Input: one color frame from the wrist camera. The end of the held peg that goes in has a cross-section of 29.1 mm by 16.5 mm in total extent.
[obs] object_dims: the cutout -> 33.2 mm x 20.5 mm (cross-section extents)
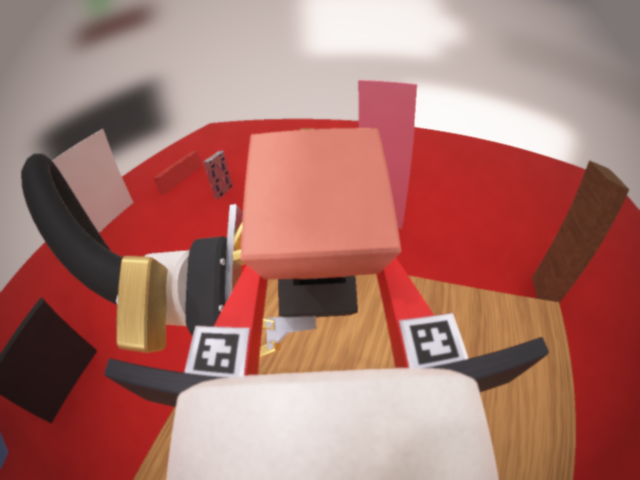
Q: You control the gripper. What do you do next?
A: Shift the held peg 1.7 mm left and 1.8 mm down in the image. Then push it straight in.
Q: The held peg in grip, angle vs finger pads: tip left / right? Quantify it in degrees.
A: 0 degrees
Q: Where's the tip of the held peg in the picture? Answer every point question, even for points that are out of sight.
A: (321, 265)
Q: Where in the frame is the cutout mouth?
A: (318, 268)
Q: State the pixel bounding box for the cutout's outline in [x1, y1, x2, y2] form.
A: [292, 251, 346, 285]
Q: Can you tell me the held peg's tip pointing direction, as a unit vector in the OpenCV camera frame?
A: [0.02, 0.32, 0.95]
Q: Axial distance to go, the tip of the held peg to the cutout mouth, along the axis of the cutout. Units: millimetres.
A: Hard to tell when looking along the axis: about 0 to 10 mm. A side view would settle it.
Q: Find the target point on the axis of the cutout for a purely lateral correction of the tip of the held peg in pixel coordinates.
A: (318, 268)
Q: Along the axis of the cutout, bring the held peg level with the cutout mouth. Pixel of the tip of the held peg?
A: (321, 265)
